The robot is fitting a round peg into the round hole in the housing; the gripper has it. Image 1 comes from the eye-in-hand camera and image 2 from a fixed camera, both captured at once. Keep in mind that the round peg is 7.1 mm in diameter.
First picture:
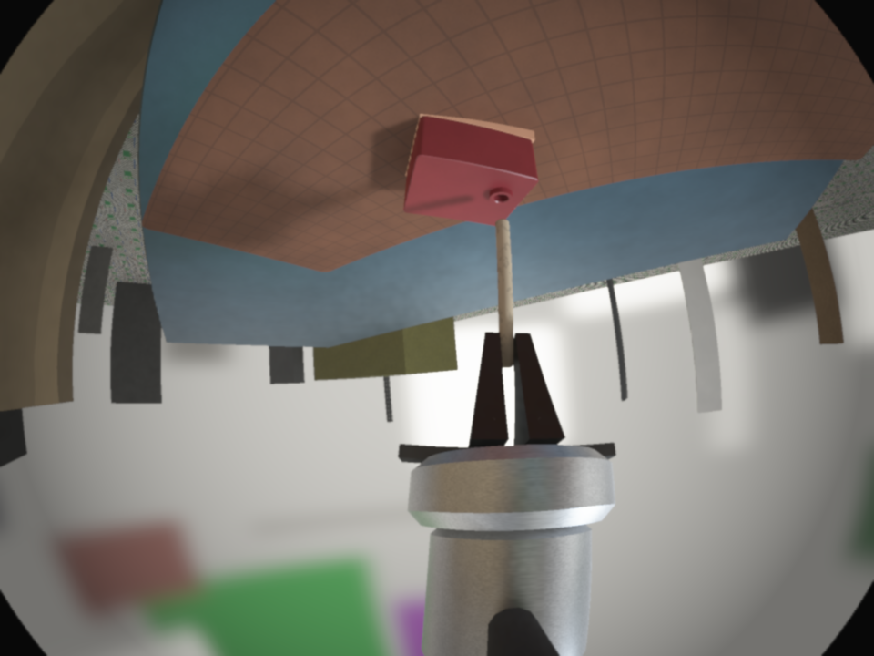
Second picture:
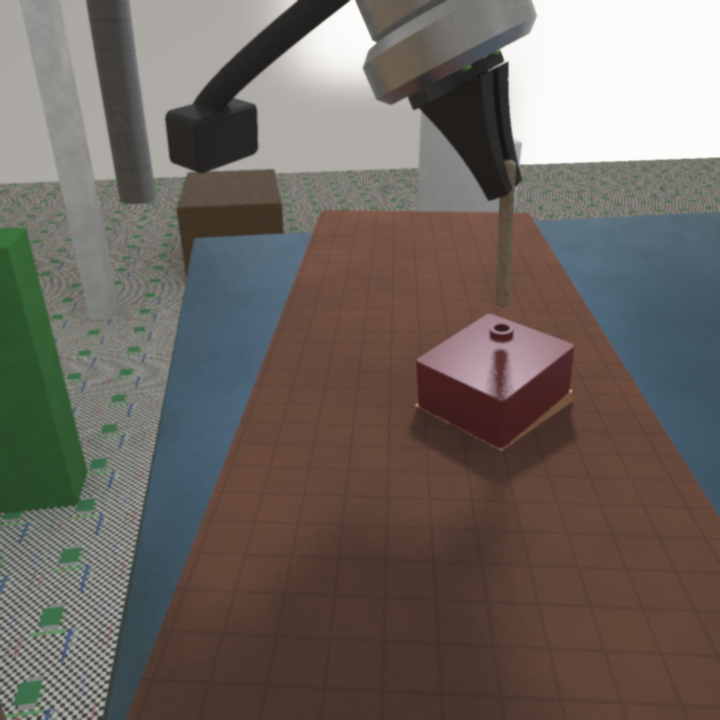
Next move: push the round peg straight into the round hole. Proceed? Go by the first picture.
Yes. It's lined up and straight, so push it straight in.
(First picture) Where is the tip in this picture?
(501, 220)
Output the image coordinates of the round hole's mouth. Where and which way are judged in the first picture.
(501, 198)
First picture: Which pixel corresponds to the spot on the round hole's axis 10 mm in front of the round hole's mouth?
(502, 214)
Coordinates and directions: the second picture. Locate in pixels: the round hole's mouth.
(501, 327)
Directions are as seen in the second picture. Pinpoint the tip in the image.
(502, 305)
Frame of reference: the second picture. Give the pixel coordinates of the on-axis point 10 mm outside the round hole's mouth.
(502, 311)
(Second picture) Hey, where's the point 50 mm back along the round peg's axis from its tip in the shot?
(506, 212)
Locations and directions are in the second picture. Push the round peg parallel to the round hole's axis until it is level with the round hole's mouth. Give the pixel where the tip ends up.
(501, 328)
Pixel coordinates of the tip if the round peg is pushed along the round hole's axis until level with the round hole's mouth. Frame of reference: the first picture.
(500, 198)
